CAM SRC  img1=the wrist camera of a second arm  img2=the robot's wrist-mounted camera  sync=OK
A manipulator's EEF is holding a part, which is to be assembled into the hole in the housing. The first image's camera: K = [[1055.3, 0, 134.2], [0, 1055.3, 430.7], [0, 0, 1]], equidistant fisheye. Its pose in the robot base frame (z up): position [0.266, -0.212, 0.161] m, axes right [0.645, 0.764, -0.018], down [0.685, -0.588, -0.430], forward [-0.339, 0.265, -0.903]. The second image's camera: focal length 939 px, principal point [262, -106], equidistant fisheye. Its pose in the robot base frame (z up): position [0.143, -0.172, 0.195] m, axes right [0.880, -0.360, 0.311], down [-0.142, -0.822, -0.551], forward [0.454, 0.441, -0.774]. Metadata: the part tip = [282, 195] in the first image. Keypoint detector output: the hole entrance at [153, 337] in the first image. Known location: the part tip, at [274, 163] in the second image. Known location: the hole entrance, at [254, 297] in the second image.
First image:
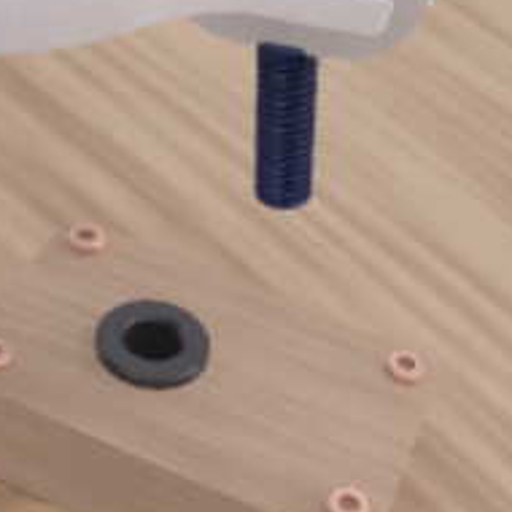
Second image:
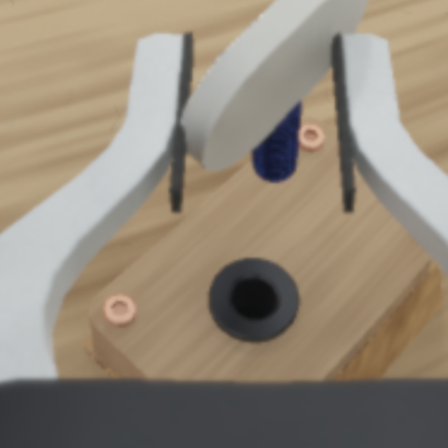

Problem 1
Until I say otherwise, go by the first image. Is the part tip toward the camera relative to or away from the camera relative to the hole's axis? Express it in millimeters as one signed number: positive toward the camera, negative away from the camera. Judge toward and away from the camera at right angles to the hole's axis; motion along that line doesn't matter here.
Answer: -6
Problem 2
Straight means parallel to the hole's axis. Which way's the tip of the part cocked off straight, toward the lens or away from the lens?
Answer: Toward
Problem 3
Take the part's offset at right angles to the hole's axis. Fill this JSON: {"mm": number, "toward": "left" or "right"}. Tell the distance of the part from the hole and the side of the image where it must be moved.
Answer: {"mm": 14, "toward": "left"}
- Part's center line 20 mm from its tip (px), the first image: [287, 62]
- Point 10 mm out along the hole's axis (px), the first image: [162, 287]
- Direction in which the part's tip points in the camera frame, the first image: [0.05, 0.69, 0.72]
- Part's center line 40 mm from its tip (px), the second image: [277, 49]
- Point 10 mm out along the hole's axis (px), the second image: [260, 276]
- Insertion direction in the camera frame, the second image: [-0.11, 0.72, 0.68]
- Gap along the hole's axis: 26 mm
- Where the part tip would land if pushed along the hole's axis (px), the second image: [259, 227]
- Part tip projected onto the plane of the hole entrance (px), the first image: [249, 329]
